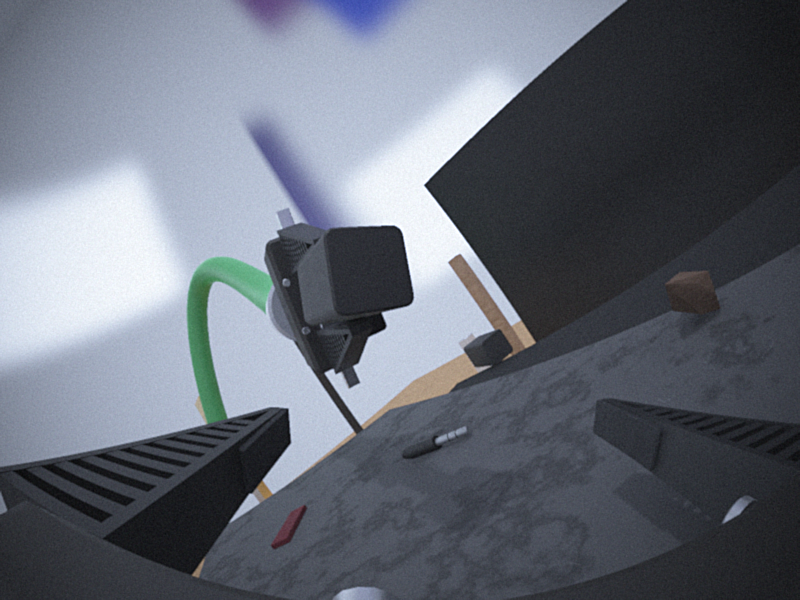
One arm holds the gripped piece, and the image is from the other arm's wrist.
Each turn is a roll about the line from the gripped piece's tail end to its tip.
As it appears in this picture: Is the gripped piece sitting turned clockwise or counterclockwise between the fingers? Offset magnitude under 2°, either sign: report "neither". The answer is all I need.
Clockwise
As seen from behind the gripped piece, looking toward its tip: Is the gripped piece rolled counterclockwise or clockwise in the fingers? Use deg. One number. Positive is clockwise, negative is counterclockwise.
-14
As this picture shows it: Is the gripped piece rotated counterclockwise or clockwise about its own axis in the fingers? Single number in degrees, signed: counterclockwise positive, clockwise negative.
-14
